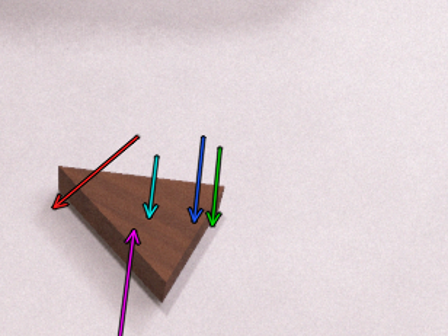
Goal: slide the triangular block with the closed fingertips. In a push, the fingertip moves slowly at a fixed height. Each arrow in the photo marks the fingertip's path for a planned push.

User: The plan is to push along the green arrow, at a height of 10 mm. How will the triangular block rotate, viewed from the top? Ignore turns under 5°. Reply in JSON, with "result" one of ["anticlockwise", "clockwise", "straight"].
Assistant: {"result": "clockwise"}
